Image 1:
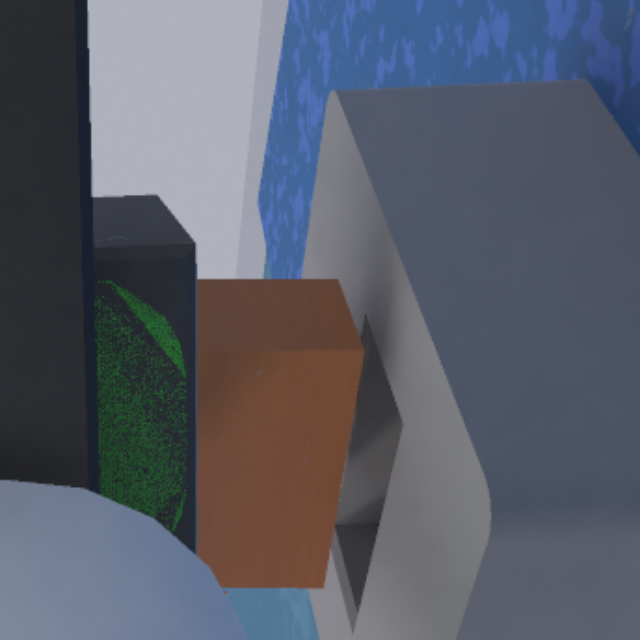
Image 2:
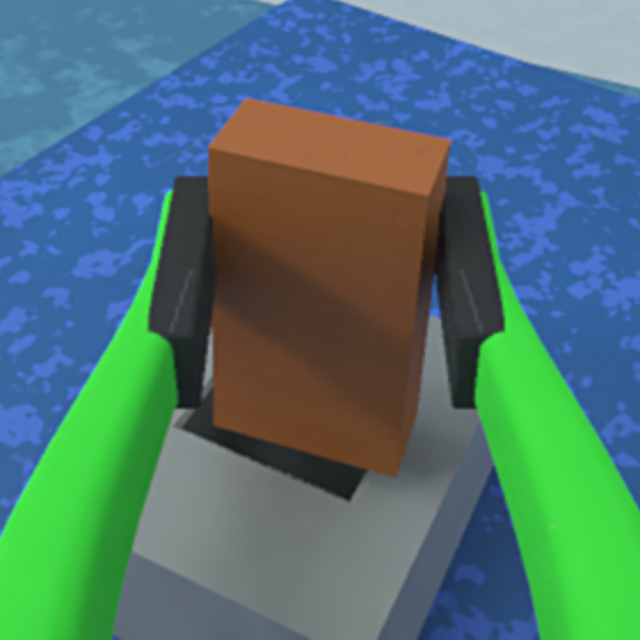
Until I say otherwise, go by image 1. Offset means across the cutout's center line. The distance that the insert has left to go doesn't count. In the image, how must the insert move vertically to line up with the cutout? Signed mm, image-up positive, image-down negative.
-5.3 mm
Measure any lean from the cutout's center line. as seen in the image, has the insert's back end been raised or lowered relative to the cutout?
it's been raised.
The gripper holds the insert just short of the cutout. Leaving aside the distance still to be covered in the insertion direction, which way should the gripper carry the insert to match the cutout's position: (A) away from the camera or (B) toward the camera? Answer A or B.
A
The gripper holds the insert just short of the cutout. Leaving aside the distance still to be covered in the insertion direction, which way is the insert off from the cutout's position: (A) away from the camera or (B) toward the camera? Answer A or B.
B
